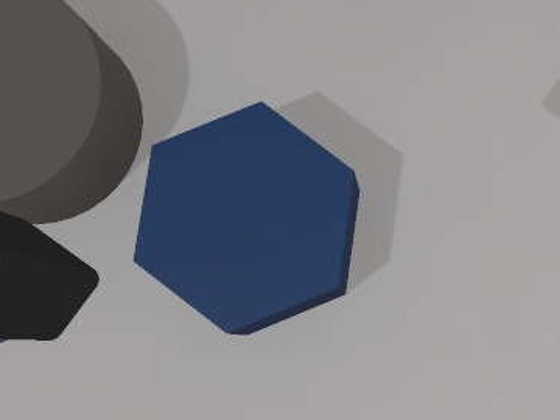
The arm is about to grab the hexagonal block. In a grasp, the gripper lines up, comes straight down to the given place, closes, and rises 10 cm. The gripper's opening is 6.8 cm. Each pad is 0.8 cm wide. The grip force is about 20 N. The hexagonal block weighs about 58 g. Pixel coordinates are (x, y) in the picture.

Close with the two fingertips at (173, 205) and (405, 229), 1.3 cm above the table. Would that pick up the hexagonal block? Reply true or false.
false
